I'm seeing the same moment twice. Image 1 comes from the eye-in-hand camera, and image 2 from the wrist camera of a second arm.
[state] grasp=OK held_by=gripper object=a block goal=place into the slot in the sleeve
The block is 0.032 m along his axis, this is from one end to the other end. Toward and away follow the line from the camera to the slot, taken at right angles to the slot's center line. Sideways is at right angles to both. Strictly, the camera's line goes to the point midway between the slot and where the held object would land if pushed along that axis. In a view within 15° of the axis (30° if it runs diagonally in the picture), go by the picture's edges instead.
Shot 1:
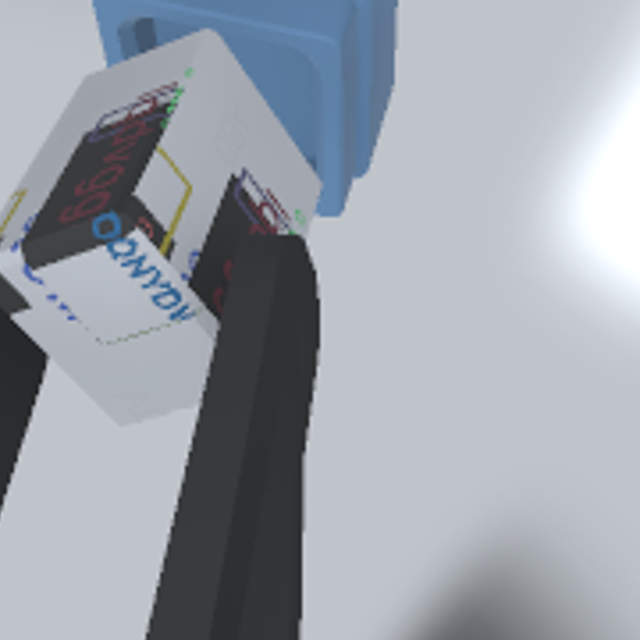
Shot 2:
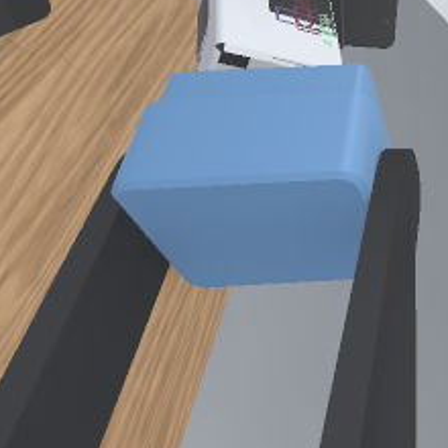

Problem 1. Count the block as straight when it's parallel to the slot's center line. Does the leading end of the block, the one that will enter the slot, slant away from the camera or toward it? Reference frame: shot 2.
toward
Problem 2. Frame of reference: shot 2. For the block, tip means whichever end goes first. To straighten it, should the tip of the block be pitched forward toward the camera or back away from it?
The tip should be pitched back away from the camera.
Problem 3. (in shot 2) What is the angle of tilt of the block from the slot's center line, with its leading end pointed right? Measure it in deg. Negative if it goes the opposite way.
11
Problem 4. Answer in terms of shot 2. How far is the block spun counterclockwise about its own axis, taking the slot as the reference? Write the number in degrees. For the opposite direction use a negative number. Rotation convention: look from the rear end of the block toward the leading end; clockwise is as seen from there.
33
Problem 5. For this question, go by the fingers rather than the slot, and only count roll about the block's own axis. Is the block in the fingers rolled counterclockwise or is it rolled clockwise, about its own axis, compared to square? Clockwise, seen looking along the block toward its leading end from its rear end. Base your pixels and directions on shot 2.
Counterclockwise
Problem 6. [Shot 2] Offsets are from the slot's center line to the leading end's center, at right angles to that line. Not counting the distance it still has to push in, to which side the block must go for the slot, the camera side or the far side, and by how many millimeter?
To the camera side, 2 mm.
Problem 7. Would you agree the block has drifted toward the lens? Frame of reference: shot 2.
No
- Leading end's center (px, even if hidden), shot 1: (208, 131)
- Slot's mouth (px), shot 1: (227, 117)
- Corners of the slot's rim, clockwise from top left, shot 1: (126, 20), (308, 58), (314, 199), (157, 168)
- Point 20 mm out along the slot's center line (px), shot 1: (172, 254)
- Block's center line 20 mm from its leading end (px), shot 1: (157, 247)
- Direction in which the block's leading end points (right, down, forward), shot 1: [-0.01, -0.66, 0.75]
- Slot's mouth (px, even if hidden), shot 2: (292, 121)
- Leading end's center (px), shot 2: (271, 96)
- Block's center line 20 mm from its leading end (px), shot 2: (266, 32)
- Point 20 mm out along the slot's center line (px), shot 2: (309, 44)
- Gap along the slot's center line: 7 mm
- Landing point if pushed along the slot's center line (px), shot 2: (264, 123)
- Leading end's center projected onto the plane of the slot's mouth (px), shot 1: (226, 88)
